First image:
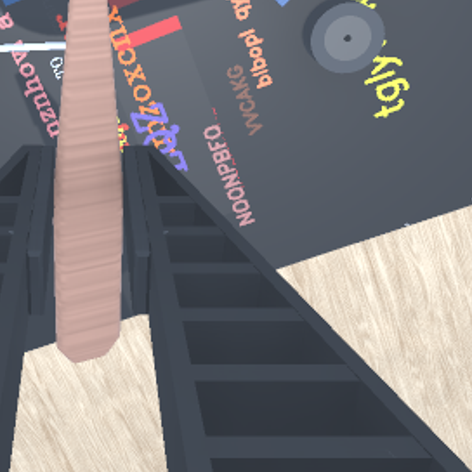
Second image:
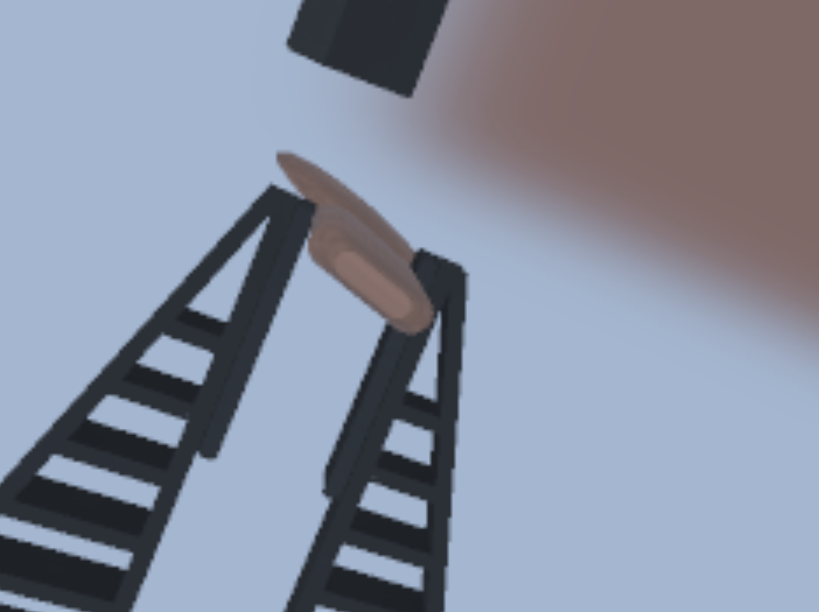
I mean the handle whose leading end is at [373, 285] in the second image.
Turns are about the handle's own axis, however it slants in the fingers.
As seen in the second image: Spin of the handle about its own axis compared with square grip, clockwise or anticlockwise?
Clockwise
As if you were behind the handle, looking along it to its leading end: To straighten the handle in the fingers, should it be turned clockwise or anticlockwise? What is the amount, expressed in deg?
Clockwise, 18.8°
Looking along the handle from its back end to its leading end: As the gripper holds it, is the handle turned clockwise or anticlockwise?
Anticlockwise
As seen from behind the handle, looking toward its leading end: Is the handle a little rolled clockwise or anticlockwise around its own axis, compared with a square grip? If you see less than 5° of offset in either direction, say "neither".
Anticlockwise
